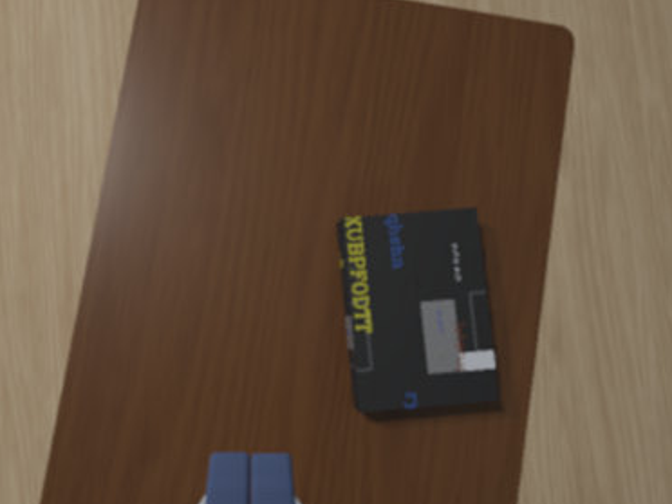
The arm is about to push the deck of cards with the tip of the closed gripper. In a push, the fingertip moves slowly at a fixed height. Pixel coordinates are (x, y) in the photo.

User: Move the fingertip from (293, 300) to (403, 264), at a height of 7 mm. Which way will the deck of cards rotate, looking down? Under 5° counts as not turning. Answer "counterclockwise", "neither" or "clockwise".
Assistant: clockwise
